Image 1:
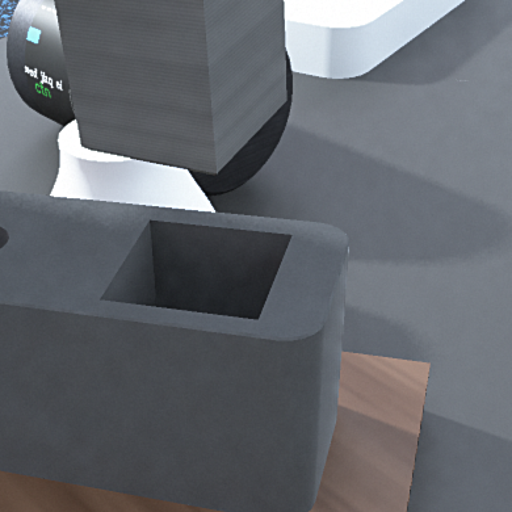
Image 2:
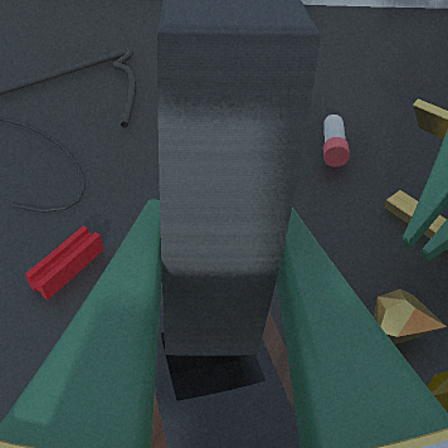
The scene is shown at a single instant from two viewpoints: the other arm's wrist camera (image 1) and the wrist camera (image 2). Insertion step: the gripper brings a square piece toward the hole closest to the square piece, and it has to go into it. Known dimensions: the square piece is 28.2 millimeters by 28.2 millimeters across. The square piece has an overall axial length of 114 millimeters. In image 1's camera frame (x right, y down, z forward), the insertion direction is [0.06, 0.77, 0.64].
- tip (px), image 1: [185, 129]
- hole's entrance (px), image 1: [199, 266]
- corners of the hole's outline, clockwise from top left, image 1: [149, 220], [292, 234], [258, 319], [99, 299]
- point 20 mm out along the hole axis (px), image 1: [195, 177]
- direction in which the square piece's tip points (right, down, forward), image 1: [0.10, 0.73, 0.68]
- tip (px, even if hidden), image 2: [210, 321]
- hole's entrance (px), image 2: [210, 357]
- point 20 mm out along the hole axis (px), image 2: [209, 332]
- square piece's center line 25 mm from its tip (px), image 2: [214, 280]
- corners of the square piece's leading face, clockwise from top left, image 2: [172, 291], [247, 291], [253, 353], [169, 353]
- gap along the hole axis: 29.8 mm
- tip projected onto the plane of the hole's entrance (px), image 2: [212, 360]
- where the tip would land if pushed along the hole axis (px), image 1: [192, 265]
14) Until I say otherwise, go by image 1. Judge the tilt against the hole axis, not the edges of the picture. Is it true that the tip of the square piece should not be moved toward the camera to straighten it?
No
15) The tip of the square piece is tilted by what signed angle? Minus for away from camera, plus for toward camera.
-3.0°
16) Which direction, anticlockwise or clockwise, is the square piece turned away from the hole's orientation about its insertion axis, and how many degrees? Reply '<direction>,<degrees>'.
clockwise,13.1
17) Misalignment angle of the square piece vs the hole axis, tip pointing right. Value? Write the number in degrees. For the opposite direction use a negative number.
2.7
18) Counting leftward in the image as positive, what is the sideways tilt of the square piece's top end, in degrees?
2.7°
